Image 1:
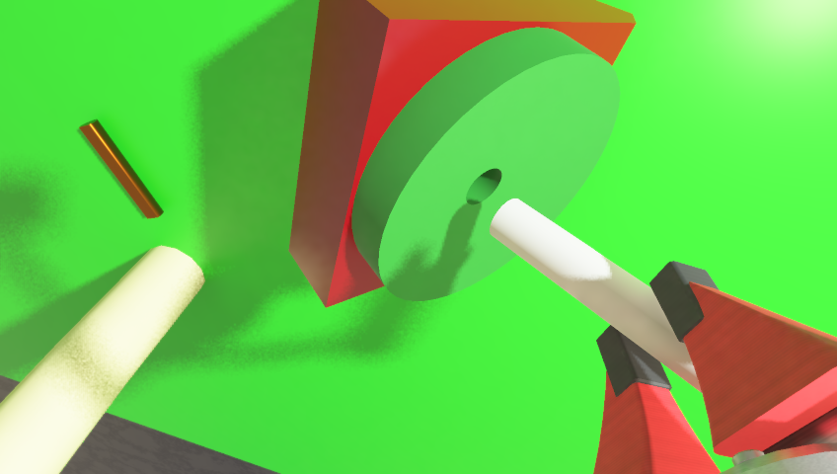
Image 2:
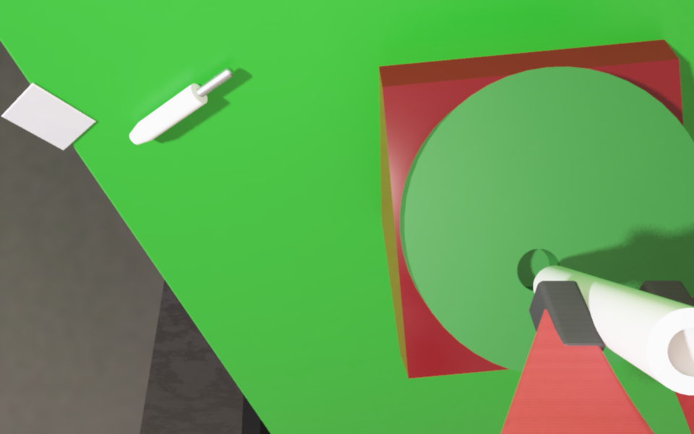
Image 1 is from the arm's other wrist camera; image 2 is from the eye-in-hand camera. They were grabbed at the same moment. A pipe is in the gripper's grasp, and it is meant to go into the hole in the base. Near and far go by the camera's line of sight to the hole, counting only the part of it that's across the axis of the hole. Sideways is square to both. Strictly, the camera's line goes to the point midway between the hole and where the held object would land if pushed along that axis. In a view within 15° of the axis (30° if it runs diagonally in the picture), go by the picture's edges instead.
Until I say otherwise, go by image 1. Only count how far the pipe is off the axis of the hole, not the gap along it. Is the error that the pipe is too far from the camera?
No

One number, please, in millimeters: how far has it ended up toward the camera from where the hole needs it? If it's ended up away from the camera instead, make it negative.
+2.7 mm

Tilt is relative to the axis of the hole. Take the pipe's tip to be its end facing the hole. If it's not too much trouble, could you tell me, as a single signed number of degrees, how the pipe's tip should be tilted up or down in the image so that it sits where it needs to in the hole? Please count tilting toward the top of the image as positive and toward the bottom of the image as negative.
+8°

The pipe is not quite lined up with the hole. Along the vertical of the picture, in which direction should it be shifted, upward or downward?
Upward

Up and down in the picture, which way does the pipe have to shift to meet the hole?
Up

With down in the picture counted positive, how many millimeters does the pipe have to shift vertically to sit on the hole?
-2.4 mm
